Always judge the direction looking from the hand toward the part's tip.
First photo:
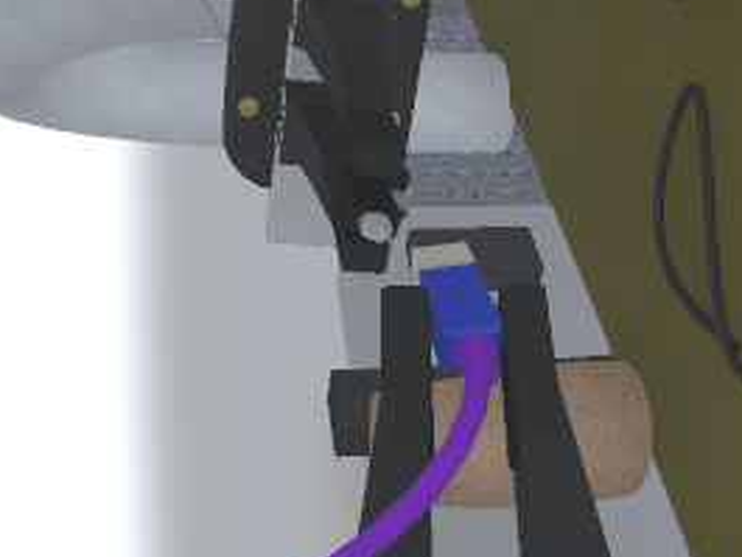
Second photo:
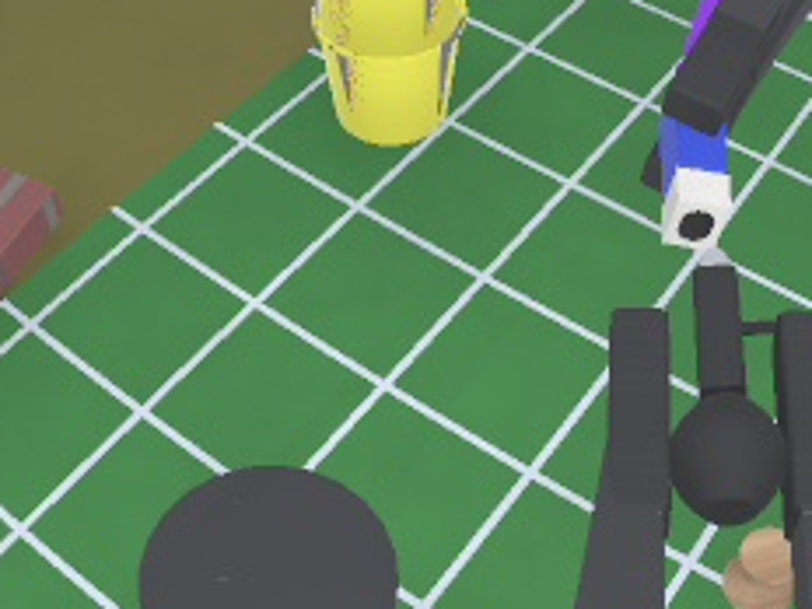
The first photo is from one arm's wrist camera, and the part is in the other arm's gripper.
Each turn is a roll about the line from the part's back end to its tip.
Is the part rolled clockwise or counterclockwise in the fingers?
Counterclockwise
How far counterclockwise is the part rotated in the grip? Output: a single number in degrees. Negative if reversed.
+9
